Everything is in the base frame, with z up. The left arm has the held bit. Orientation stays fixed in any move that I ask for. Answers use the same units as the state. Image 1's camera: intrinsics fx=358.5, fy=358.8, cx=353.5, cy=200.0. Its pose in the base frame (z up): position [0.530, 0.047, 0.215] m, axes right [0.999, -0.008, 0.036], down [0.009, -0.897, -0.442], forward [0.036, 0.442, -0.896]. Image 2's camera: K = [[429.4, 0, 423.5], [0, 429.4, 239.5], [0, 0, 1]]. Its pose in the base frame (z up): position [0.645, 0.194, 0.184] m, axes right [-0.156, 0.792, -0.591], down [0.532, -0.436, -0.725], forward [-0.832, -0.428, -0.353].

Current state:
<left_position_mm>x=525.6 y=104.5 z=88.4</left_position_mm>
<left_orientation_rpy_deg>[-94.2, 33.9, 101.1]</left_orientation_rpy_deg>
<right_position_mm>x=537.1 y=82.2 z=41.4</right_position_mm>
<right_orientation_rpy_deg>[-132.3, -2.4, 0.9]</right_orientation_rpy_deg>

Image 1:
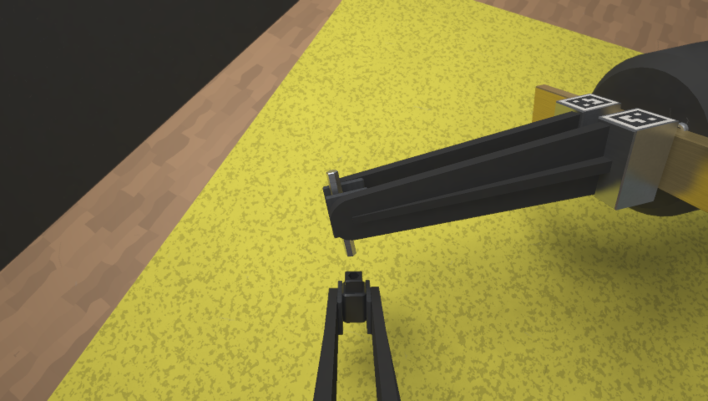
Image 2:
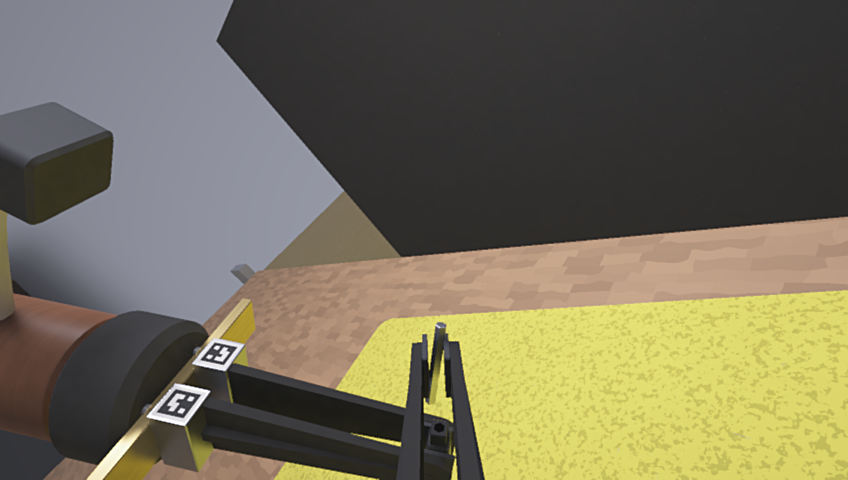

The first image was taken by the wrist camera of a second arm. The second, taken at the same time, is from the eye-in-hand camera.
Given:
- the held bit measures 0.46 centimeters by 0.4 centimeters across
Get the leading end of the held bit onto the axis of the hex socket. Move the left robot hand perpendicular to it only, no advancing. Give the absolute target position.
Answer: x=526.5 y=107.8 z=86.1

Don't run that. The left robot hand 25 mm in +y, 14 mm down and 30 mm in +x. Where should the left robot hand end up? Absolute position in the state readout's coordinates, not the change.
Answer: x=555.6 y=129.5 z=74.4
